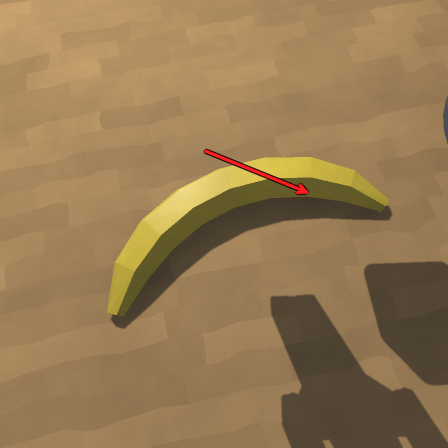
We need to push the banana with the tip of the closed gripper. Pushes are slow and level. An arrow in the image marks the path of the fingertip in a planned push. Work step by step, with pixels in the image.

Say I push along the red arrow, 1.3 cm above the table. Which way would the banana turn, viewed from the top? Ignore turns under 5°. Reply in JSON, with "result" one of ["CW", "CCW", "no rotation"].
Center of mass: [233, 203]
Path: [205, 151] to [306, 191]
Looking along the push, its line passes 2.5 cm left of the center of mass.
Pushing on the left turns it clockwise.
Answer: {"result": "CW"}
